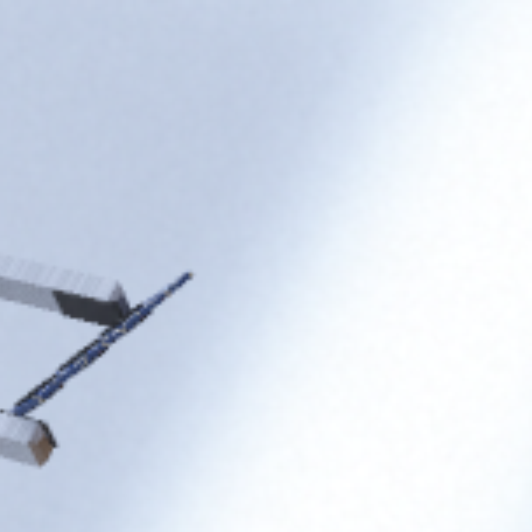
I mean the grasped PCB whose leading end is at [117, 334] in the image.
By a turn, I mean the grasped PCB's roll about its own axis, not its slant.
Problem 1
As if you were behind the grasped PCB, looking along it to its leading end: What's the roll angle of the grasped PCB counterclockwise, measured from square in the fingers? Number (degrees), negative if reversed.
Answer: +20
